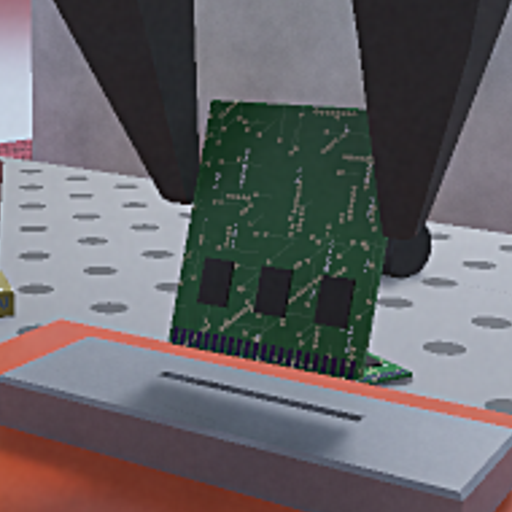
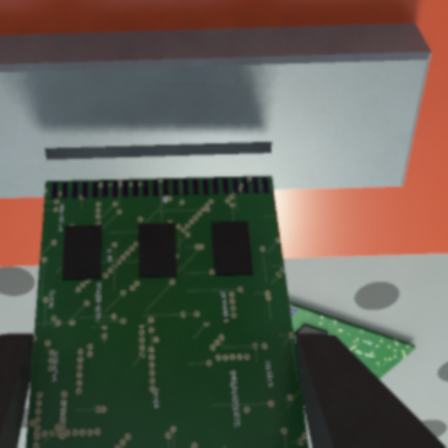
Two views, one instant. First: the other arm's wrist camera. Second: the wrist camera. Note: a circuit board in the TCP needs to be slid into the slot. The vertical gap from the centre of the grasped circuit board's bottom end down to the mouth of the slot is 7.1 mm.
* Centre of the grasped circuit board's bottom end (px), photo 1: [260, 361]
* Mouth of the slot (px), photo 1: [256, 395]
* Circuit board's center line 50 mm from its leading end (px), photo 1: [301, 129]
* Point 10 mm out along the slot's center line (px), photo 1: [257, 350]
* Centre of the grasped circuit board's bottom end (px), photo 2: [159, 179]
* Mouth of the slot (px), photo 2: [158, 150]
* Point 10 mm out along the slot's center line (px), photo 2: [159, 185]
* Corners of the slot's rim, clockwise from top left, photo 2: [44, 148], [272, 141], [271, 153], [46, 159]
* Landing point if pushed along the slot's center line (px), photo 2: [158, 155]
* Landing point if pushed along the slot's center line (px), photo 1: [258, 393]
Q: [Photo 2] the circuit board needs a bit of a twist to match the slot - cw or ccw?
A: ccw
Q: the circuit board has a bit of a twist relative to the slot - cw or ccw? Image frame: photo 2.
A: cw
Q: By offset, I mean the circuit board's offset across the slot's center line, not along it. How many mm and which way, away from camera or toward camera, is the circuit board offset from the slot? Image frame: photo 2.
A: 1.2 mm away from the camera.
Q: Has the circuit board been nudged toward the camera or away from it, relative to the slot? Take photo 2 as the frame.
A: Away from it
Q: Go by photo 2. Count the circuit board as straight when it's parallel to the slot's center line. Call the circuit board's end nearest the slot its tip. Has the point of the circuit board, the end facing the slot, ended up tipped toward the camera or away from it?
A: Toward the camera
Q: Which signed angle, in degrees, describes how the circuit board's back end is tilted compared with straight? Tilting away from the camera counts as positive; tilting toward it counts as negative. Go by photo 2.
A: +19°
